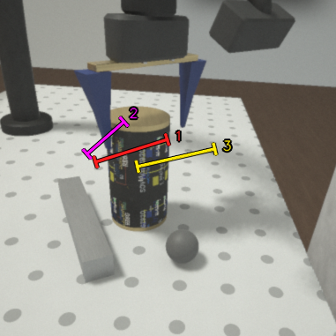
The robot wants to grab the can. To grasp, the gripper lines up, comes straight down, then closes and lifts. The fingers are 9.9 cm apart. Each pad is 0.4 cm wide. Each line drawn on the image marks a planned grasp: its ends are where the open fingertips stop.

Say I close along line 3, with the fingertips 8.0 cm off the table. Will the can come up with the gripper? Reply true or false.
false
